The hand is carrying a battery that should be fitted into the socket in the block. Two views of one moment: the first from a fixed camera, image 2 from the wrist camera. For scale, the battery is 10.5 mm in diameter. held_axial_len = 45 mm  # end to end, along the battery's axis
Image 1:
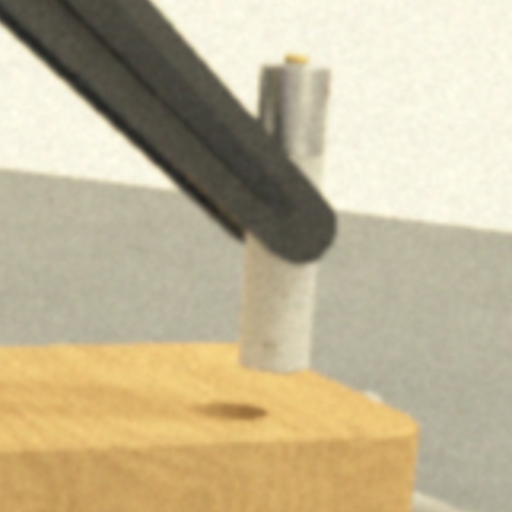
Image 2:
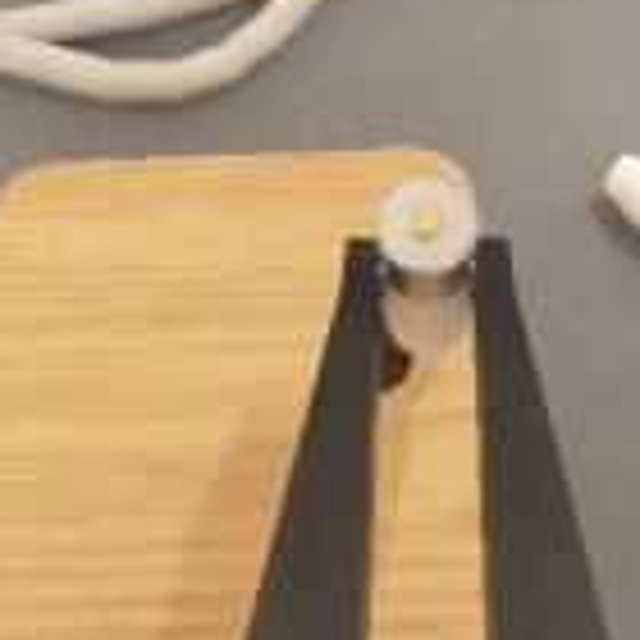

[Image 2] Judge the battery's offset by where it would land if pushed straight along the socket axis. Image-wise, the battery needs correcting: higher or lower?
Lower
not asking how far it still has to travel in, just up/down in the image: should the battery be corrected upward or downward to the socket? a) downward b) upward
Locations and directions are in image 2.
a
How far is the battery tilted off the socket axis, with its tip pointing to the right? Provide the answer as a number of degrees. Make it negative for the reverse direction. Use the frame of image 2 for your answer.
0
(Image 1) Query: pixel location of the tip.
(272, 366)
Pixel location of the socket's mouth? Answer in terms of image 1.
(231, 410)
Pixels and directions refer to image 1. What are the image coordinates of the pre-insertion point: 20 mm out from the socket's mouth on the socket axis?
(240, 280)
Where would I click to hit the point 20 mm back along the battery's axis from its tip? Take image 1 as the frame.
(282, 231)
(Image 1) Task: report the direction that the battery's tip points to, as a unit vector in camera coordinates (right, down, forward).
[-0.06, 0.95, 0.30]
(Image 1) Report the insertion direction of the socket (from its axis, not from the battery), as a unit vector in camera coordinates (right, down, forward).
[-0.06, 0.95, 0.30]
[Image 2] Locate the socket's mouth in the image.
(371, 351)
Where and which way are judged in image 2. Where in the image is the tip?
(428, 315)
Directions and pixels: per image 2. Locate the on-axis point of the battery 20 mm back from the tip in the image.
(427, 278)
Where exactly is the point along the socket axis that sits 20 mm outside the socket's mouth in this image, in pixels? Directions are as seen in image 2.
(365, 319)
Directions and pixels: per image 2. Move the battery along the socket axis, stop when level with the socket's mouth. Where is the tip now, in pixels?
(428, 329)
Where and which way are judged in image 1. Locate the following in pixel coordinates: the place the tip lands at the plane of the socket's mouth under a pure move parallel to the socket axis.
(268, 421)
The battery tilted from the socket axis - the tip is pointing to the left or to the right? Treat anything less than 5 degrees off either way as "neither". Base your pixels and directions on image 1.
neither
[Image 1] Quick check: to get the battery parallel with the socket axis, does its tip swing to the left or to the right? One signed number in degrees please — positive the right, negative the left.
0
